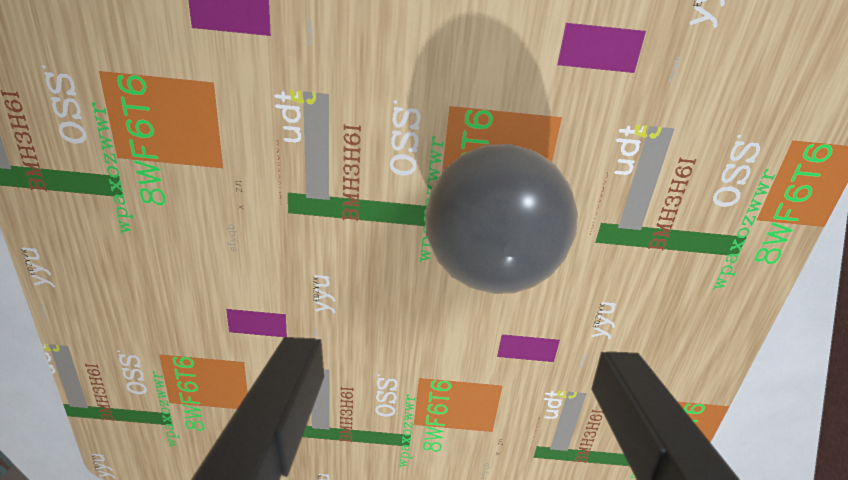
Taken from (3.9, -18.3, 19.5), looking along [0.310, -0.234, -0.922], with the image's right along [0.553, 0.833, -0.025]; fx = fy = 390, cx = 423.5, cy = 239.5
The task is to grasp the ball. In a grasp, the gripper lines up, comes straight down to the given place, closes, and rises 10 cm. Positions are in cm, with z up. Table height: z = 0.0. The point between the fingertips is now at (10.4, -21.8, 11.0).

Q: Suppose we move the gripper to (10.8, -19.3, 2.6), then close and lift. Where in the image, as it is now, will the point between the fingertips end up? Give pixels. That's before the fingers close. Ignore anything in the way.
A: (499, 224)

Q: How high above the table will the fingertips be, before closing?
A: 2.6 cm

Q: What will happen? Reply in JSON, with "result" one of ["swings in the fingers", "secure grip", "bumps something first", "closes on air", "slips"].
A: {"result": "secure grip"}

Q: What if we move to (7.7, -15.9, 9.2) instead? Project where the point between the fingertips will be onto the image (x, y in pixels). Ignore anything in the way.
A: (593, 150)

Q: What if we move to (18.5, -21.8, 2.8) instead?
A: (530, 363)

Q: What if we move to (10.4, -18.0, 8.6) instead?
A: (558, 260)
